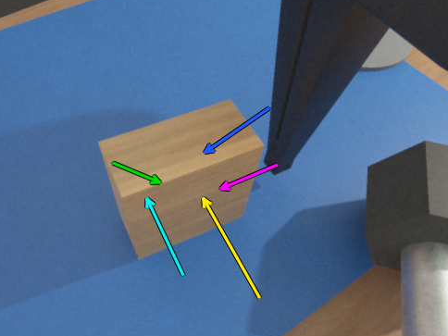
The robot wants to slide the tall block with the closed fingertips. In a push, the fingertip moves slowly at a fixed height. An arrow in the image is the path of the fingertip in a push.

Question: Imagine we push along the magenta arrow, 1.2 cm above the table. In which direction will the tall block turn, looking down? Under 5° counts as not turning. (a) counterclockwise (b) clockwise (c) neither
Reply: c
